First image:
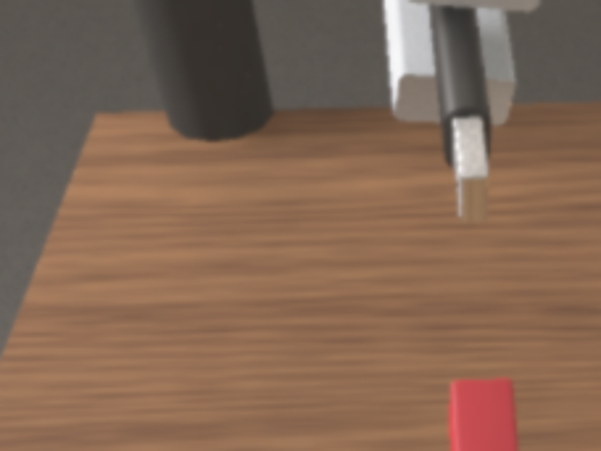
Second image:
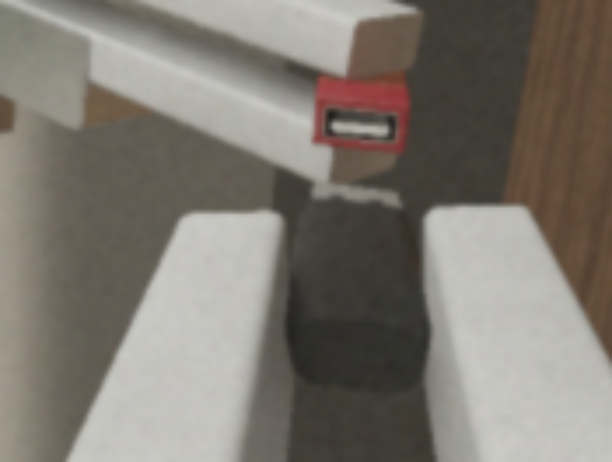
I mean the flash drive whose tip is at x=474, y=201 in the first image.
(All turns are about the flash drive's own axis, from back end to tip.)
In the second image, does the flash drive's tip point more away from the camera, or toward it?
Away
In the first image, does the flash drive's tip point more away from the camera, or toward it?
Toward
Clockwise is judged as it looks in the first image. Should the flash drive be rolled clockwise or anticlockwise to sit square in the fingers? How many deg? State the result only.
Clockwise, 9 degrees
